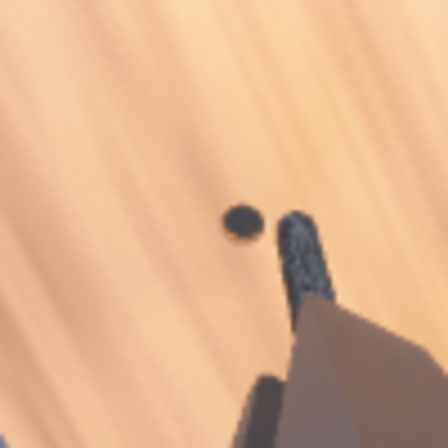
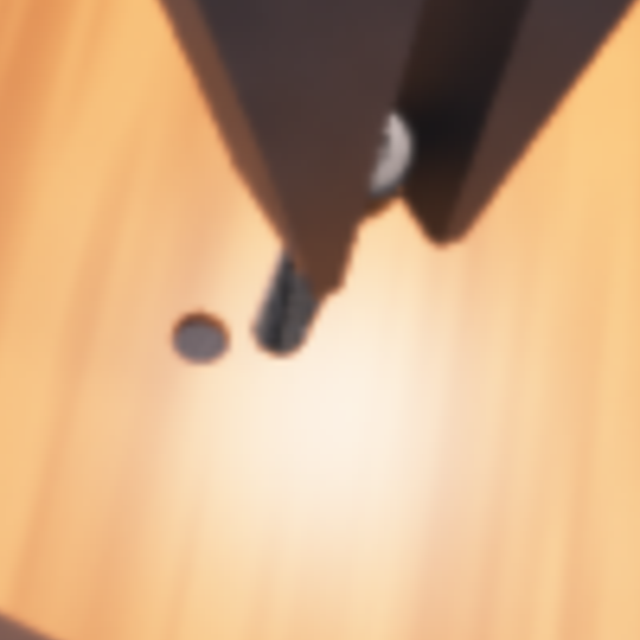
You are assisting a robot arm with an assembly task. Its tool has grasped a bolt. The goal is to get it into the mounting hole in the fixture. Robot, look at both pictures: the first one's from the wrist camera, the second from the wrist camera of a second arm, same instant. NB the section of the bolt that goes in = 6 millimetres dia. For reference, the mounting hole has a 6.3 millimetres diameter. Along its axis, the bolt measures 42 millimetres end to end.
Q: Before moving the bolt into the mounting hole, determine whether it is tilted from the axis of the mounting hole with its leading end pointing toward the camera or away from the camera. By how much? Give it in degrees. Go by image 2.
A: away, 5°
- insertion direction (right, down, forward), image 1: [-0.05, -0.27, 0.96]
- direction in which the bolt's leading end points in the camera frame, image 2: [-0.02, 0.43, 0.90]
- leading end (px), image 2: (278, 331)
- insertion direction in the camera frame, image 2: [0.04, 0.51, 0.86]
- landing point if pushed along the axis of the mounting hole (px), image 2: (273, 361)
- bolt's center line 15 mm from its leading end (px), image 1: (307, 284)
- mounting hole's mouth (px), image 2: (201, 338)
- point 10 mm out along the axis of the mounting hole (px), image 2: (206, 294)
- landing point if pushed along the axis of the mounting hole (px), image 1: (295, 209)
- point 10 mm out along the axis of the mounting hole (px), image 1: (239, 255)
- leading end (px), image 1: (295, 229)
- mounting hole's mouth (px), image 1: (242, 224)
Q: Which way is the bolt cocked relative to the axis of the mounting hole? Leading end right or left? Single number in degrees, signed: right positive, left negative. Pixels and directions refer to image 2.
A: -4
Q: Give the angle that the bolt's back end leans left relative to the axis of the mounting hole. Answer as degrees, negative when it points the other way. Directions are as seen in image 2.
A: -4
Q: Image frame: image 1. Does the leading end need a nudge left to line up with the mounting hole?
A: yes
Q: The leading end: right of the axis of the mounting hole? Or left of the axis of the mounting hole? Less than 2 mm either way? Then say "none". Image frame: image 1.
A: right
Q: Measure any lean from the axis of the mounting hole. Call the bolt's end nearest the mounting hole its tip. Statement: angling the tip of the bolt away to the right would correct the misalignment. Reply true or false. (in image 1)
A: true
